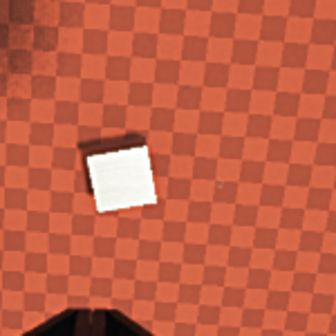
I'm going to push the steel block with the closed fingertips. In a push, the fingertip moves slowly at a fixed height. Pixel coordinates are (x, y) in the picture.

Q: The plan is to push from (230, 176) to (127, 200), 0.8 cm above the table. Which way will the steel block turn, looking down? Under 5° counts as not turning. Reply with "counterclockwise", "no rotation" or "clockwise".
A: clockwise
